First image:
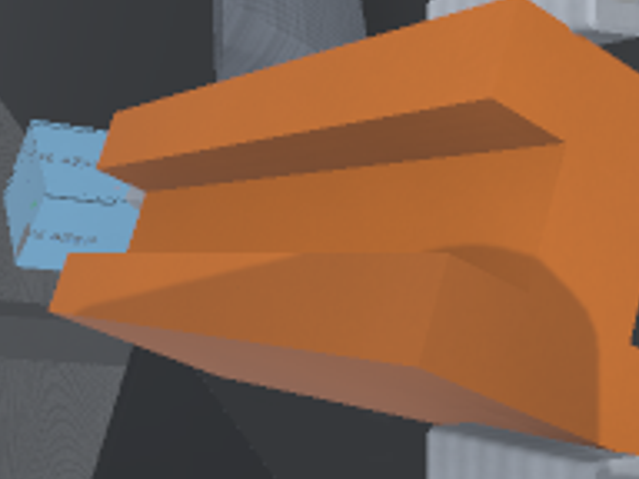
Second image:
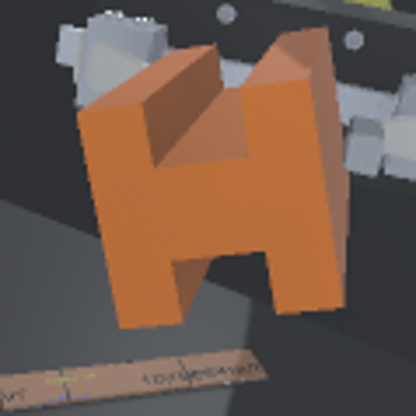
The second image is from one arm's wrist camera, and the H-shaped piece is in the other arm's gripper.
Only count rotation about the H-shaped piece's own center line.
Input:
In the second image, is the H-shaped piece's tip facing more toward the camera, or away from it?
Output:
toward

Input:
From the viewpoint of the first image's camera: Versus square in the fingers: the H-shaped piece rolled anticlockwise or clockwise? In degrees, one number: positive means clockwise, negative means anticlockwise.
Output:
20

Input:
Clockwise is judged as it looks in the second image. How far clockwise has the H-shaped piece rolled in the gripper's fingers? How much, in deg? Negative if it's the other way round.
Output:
-20

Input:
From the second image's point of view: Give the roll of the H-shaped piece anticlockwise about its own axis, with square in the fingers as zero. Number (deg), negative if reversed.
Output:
20

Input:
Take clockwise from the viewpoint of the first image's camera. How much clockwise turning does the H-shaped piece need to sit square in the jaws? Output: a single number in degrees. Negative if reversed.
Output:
-20
